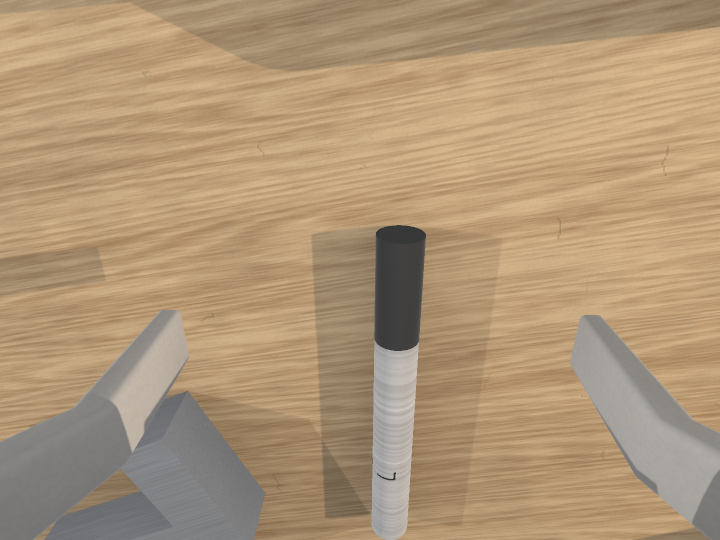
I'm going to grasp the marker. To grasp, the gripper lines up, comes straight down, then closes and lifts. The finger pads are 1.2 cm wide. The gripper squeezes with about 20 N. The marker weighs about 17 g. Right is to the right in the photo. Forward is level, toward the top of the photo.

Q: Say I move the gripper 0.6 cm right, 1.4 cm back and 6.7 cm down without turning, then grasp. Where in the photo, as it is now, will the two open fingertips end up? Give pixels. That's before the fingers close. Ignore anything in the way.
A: [282, 257] and [513, 259]

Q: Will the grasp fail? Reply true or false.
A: false

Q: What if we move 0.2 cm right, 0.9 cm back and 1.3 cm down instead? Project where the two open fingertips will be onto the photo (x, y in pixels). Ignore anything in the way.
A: [218, 335] and [552, 340]

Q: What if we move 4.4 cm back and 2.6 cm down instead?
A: [242, 411] and [510, 417]

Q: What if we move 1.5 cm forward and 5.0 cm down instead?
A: [241, 188] and [519, 189]

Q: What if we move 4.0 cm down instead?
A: [237, 253] and [521, 255]

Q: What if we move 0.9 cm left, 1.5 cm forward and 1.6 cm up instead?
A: [76, 311] and [574, 317]

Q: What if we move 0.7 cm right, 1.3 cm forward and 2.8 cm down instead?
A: [246, 224] and [571, 226]

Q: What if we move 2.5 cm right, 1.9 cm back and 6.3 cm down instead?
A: [337, 279] and [571, 281]
